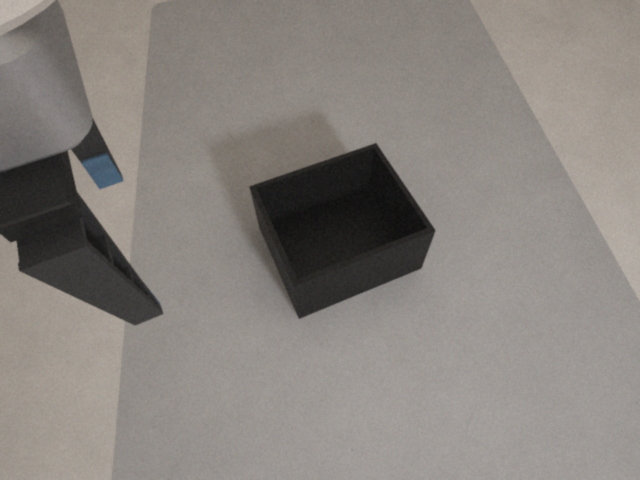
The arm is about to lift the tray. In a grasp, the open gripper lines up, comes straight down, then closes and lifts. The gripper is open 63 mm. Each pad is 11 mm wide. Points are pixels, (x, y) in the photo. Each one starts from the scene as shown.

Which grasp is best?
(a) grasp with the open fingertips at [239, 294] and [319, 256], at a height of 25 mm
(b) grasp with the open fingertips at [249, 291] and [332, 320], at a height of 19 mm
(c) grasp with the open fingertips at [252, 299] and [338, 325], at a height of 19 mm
(a)

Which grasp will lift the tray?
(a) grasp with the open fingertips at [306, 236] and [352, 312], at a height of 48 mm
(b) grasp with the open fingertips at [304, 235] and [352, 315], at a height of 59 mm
(a)

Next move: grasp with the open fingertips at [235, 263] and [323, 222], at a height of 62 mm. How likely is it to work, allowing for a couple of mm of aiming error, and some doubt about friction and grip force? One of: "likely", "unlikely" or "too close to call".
unlikely

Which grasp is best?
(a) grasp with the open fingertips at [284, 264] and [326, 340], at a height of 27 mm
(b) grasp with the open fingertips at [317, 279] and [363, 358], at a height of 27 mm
(b)

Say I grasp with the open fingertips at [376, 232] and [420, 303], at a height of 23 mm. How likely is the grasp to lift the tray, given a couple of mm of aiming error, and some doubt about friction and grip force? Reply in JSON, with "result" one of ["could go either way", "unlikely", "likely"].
{"result": "likely"}

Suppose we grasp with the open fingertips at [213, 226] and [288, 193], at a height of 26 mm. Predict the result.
A finger hits the tray on the way in.
